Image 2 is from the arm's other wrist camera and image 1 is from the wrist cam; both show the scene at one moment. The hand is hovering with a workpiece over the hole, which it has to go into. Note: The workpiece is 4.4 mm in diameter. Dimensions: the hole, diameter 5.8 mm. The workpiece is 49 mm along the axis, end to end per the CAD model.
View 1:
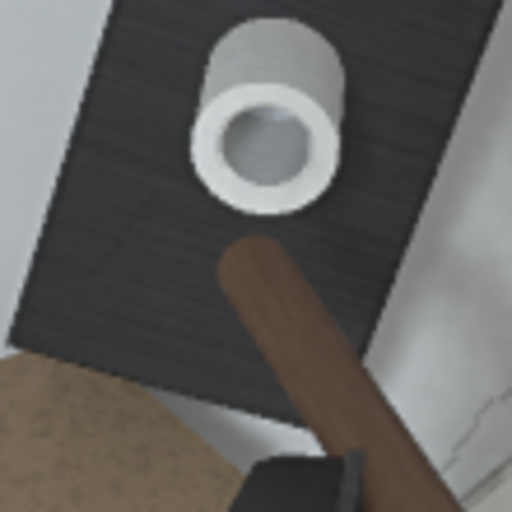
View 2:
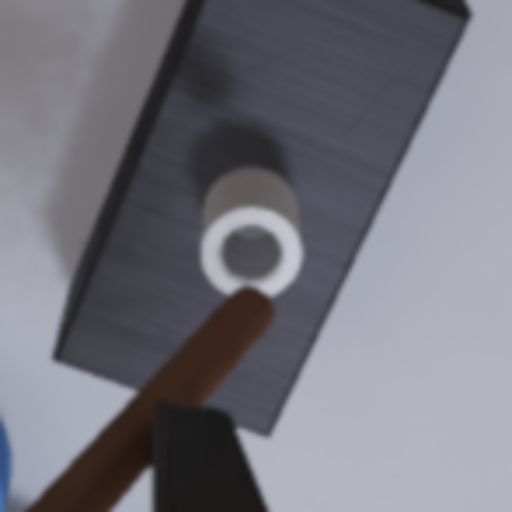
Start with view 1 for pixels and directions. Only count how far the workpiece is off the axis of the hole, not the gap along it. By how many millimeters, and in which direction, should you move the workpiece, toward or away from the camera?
1.0 mm toward the camera
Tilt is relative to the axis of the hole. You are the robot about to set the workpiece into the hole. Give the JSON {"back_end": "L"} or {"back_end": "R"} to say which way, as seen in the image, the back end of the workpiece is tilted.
{"back_end": "R"}
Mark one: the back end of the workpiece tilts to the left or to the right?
right
